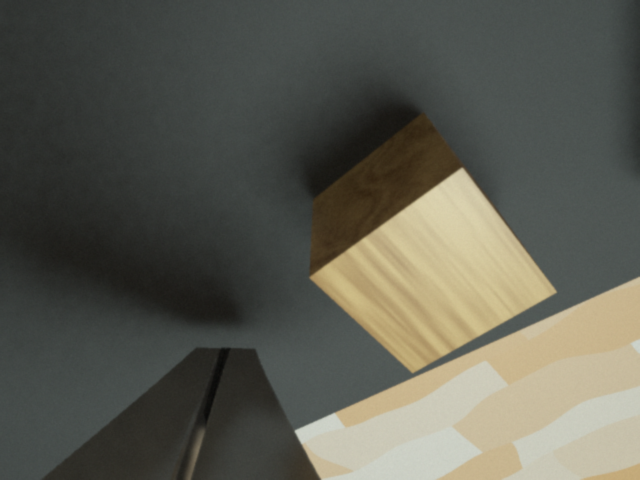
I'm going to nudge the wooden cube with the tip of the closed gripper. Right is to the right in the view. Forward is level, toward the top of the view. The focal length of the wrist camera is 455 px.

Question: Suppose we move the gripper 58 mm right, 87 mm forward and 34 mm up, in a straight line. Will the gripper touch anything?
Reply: Yes

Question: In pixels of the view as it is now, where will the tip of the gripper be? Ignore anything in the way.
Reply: (586, 41)

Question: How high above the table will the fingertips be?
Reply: 45 mm

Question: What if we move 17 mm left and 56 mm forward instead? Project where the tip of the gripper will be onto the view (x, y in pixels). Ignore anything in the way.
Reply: (124, 170)

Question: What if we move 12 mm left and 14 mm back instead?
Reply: (191, 388)

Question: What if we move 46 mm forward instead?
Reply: (206, 209)

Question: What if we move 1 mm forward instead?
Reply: (226, 353)
